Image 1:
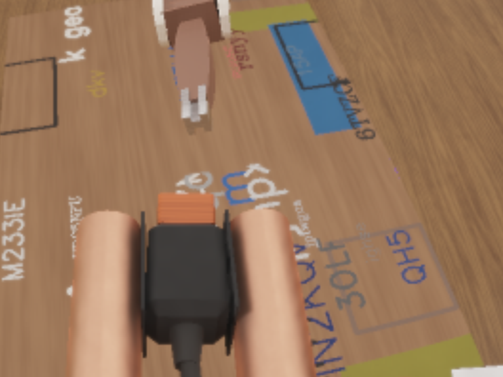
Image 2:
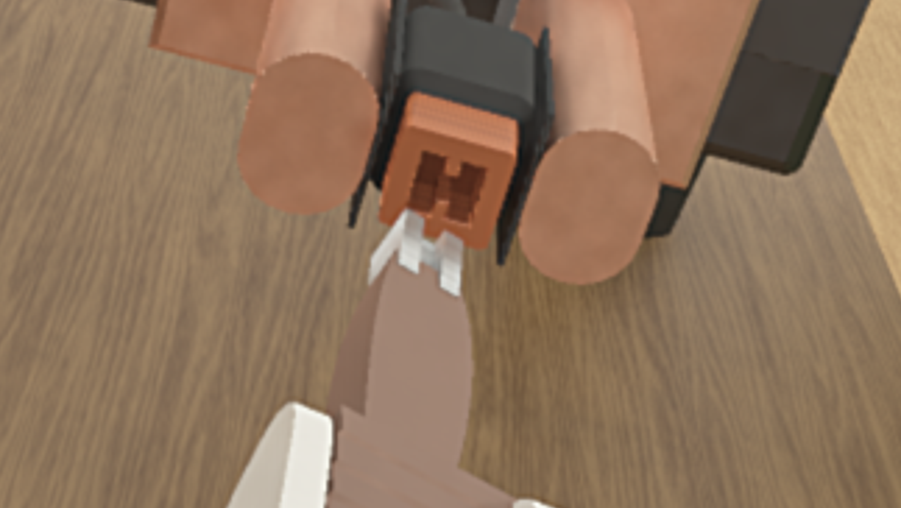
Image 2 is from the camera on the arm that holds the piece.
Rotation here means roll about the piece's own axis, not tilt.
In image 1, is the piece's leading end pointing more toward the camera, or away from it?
Toward

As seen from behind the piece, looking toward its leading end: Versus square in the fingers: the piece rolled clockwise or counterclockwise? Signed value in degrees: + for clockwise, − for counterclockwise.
7

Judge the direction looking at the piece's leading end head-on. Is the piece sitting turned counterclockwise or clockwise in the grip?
Counterclockwise

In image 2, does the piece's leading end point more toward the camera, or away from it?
Away
